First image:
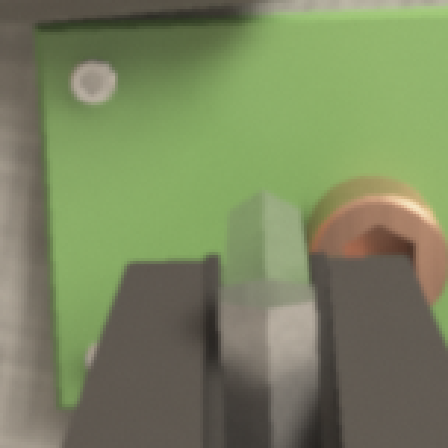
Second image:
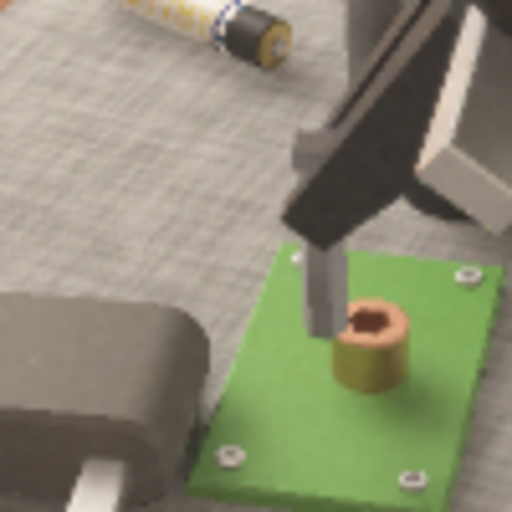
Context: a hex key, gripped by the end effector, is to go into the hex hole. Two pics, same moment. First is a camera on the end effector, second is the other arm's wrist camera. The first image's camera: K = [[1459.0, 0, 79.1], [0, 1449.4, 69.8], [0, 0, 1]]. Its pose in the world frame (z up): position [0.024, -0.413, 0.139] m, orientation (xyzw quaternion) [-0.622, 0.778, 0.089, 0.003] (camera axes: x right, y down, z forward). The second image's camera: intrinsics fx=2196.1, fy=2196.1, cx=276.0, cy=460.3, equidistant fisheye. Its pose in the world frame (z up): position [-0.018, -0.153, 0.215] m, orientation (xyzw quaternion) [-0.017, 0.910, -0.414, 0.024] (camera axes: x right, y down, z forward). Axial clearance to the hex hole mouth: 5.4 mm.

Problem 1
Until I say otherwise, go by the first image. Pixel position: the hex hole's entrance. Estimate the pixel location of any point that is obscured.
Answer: (380, 263)

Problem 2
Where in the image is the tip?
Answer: (264, 228)

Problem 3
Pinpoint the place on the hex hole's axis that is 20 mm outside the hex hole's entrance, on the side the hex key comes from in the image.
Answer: (403, 335)

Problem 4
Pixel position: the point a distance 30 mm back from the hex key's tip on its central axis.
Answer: (268, 341)

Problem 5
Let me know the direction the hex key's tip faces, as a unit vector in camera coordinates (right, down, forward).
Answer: [0.12, -0.13, 0.98]

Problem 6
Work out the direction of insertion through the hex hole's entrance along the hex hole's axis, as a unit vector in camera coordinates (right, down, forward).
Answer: [0.12, -0.13, 0.98]

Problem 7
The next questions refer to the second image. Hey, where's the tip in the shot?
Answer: (325, 328)

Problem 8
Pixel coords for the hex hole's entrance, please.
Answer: (370, 321)

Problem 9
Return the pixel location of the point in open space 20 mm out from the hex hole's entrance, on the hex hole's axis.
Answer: (369, 212)

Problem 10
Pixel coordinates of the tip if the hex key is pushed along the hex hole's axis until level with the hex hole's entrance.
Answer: (325, 357)

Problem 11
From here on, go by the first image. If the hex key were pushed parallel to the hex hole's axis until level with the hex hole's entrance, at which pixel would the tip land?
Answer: (263, 213)

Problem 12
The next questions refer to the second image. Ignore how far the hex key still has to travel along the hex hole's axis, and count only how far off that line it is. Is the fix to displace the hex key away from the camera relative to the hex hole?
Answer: Yes

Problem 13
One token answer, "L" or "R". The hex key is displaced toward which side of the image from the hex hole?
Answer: L
